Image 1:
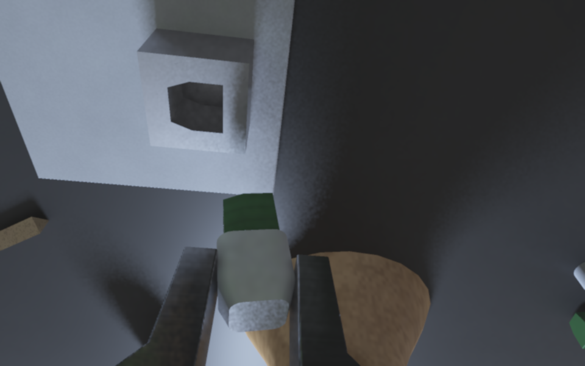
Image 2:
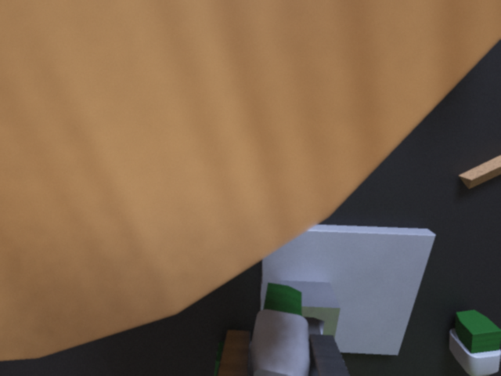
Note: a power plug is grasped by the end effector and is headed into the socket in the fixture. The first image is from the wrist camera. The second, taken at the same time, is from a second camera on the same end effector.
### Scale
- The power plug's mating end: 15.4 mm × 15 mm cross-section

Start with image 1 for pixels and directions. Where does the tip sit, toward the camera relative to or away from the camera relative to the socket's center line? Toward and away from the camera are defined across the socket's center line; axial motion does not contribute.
away

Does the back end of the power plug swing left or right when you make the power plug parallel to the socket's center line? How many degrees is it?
9° left

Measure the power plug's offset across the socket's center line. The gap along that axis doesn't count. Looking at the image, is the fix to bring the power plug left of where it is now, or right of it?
The fix is to bring it left.

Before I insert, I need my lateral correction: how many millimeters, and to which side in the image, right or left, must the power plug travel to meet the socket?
22 mm, left

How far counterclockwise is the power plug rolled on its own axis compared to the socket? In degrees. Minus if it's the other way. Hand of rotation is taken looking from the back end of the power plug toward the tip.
0

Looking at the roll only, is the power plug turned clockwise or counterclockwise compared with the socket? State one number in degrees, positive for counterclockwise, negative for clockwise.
0

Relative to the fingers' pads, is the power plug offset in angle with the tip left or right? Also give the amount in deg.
9° left
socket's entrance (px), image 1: (196,107)
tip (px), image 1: (247,210)
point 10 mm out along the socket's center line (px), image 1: (188,125)
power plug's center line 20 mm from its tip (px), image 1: (252,261)
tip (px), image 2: (283,298)
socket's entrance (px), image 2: (308,328)
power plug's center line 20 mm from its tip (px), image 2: (280,338)
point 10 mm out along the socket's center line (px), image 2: (313,346)
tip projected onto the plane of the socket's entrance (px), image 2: (281,282)
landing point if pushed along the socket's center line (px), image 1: (249,189)

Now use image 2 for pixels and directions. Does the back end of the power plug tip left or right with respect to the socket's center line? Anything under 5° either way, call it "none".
left

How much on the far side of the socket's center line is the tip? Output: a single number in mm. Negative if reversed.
-32

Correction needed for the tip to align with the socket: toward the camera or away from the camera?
away
